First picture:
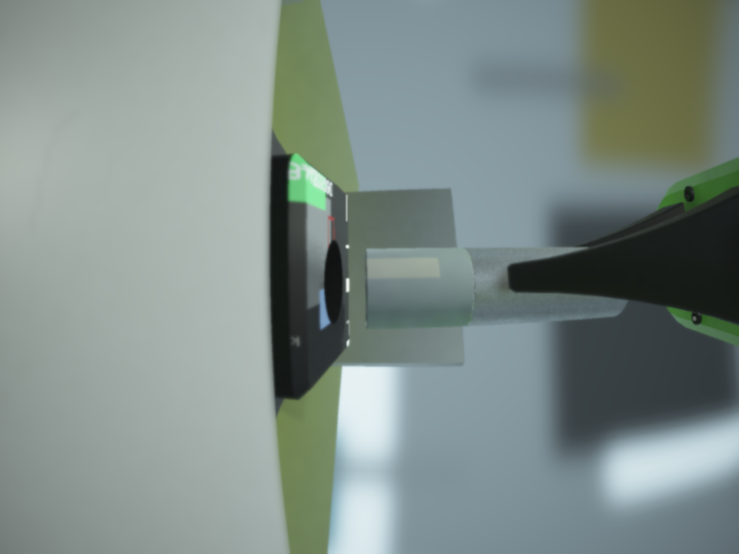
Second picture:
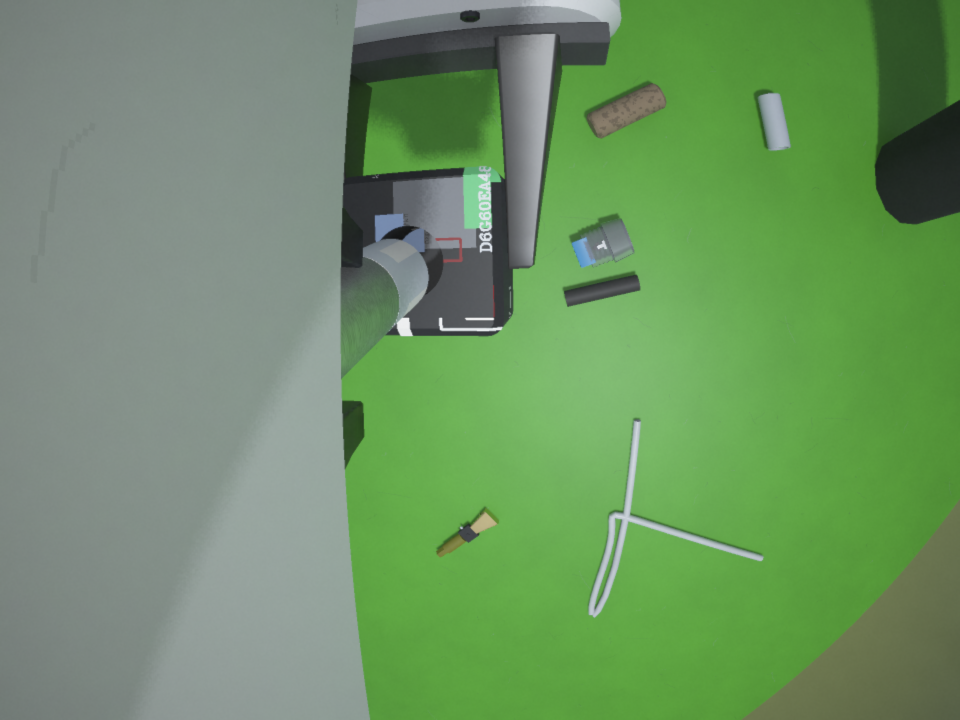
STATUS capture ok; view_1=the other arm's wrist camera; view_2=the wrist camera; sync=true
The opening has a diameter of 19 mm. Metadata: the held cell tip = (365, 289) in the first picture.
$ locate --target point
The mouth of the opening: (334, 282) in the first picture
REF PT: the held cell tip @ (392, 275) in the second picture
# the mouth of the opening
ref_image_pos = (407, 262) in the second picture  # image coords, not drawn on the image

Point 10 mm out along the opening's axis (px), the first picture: (378, 282)
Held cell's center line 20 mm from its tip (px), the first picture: (451, 287)
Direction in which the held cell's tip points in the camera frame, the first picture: [-1.00, 0.02, -0.01]
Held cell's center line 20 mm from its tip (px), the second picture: (362, 296)
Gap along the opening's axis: 6.6 mm
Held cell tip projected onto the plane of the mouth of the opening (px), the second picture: (401, 273)
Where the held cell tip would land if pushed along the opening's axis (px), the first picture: (337, 288)

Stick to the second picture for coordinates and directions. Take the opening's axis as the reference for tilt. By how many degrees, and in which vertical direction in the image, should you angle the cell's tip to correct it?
9° down

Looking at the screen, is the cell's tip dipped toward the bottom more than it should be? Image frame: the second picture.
No

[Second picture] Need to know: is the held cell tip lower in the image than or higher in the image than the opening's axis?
Lower

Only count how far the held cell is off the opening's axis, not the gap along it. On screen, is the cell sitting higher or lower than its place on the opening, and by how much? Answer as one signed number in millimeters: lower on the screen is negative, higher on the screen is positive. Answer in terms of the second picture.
-2.5 mm
